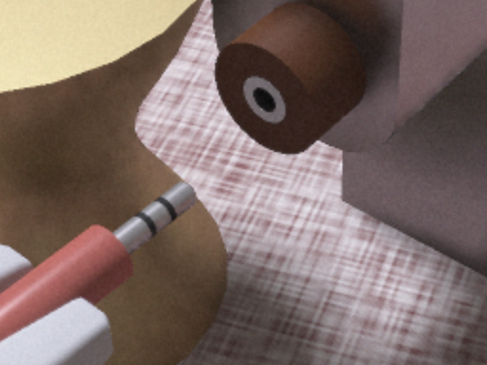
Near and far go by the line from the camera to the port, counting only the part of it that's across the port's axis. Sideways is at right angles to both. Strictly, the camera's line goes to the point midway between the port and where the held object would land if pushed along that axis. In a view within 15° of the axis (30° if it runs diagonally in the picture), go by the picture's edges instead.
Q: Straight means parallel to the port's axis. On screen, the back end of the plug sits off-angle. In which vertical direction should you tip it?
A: Down
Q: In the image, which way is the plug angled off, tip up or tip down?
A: Tip down
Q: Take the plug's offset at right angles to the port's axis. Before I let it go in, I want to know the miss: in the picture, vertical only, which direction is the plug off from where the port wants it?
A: Down
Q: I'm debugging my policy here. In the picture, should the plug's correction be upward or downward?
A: Upward
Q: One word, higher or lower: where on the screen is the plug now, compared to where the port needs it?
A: lower
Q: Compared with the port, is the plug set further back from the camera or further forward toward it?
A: Further back
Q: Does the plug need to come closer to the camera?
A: Yes.
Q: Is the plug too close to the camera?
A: No.
